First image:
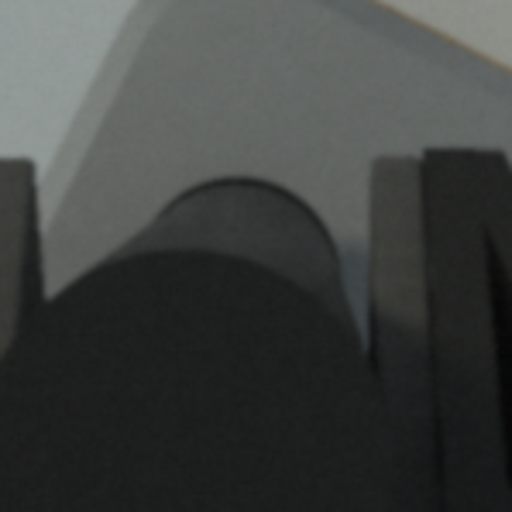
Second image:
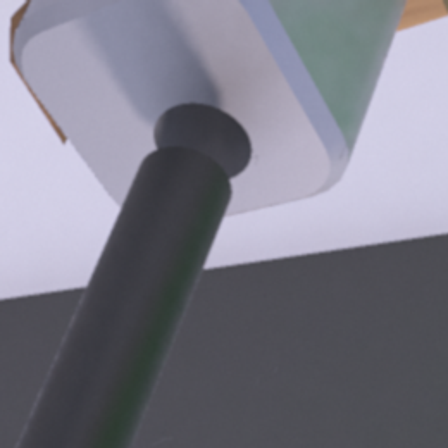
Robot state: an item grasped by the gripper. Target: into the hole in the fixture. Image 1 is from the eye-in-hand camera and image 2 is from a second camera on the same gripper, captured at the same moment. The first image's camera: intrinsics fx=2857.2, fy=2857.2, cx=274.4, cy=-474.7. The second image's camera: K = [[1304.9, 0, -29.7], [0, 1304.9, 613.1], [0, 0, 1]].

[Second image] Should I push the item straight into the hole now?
Yes. It's lined up and straight, so slide it straight in.
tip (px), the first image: (236, 290)
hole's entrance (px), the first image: (237, 283)
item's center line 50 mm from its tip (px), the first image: (216, 355)
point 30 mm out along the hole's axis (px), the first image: (227, 315)
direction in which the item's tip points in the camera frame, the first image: [0.00, 0.20, 0.98]
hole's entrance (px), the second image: (202, 143)
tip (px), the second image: (184, 183)
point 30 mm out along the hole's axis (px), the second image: (127, 322)
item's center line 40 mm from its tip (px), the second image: (78, 436)
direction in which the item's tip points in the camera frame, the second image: [0.37, -0.86, 0.36]
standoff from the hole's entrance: 7.1 mm
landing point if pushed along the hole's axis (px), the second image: (201, 143)
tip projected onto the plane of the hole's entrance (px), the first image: (238, 283)
